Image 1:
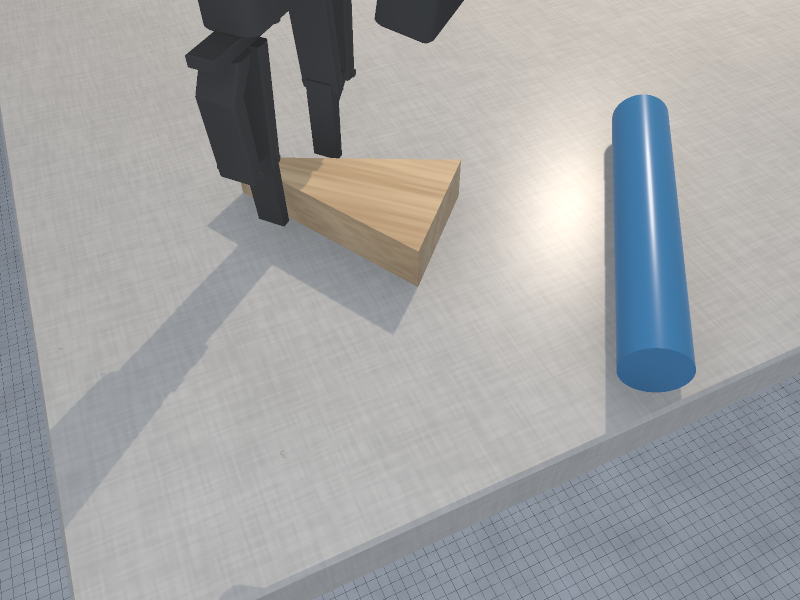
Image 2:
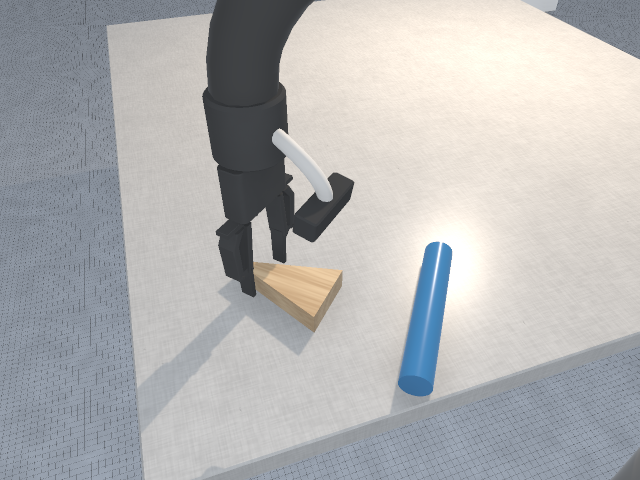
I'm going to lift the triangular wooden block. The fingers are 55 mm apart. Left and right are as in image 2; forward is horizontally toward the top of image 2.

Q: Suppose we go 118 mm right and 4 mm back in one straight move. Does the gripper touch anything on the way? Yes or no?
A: Yes
